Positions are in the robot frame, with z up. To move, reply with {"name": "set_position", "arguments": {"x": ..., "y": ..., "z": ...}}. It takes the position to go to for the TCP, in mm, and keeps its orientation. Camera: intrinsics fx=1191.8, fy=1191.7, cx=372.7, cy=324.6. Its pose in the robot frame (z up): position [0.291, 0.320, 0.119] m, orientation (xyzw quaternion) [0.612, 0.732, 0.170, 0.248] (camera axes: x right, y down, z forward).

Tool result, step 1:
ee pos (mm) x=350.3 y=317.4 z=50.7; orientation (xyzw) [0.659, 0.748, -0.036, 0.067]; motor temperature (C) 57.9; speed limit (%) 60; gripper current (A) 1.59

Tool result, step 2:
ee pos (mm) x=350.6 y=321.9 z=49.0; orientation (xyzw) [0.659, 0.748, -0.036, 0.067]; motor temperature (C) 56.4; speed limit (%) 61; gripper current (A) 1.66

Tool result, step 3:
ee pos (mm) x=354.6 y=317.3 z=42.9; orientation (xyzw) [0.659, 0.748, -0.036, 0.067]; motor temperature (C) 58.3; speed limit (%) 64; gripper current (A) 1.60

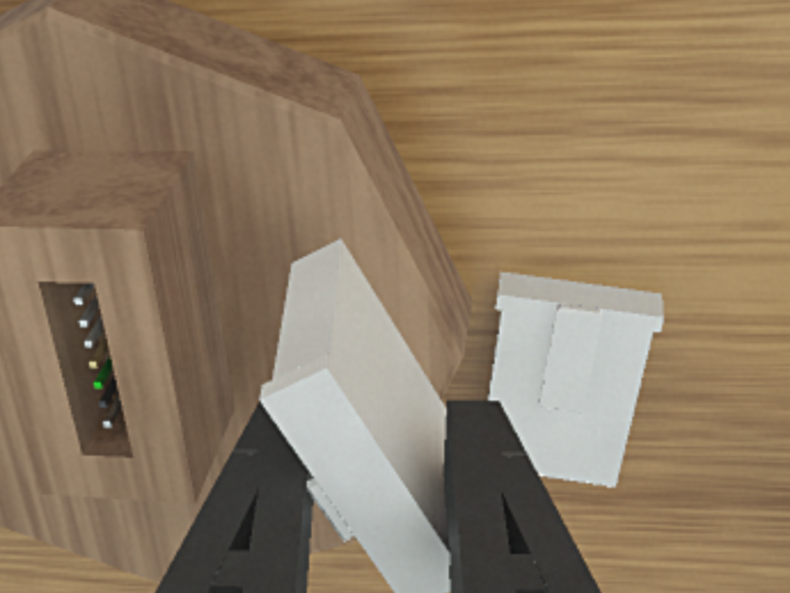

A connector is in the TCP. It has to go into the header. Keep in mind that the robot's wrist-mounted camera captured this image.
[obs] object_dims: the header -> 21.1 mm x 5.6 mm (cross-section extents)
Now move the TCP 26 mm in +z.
{"name": "set_position", "arguments": {"x": 354.6, "y": 317.3, "z": 68.9}}
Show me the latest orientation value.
[0.659, 0.748, -0.036, 0.067]
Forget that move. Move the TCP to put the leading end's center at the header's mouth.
{"name": "set_position", "arguments": {"x": 366.0, "y": 289.9, "z": 42.2}}
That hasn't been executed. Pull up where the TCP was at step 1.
x=350.3 y=317.4 z=50.7
